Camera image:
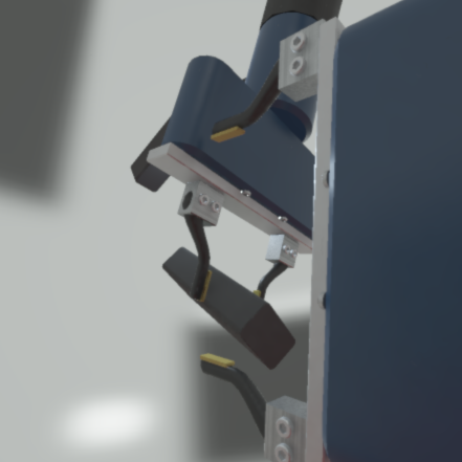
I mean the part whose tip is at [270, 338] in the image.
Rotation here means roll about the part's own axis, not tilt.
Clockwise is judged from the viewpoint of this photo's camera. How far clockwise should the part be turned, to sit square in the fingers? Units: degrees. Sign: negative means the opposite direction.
-23
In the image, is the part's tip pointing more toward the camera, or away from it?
toward
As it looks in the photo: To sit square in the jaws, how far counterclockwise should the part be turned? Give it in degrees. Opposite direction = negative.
23
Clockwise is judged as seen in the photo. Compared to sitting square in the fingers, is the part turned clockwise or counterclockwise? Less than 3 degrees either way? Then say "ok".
clockwise
